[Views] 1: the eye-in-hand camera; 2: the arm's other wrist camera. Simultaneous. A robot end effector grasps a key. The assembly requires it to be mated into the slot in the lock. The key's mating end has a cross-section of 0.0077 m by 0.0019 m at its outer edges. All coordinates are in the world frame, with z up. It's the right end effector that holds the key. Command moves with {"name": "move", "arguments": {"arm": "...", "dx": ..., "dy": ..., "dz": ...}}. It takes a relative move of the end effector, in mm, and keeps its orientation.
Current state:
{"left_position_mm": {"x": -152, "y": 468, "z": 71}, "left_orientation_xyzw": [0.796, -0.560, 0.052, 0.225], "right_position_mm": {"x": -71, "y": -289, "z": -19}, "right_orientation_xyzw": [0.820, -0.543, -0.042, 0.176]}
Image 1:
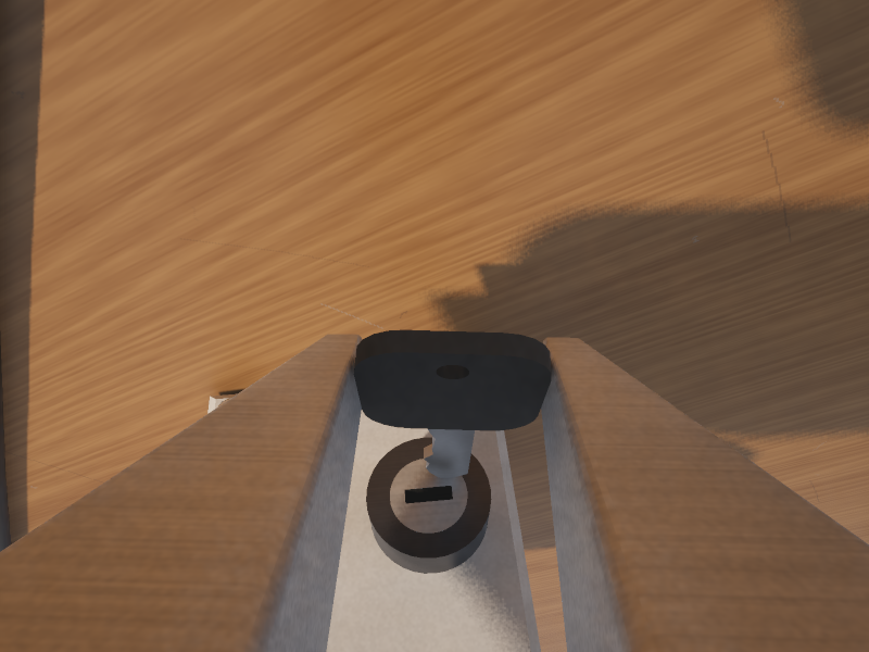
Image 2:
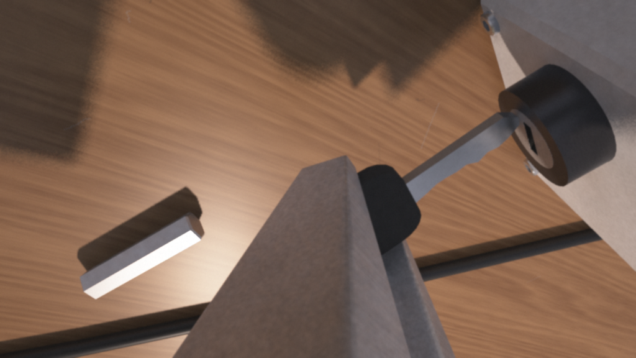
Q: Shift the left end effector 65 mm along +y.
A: {"name": "move", "arguments": {"arm": "left", "dx": 0, "dy": 65, "dz": 0}}
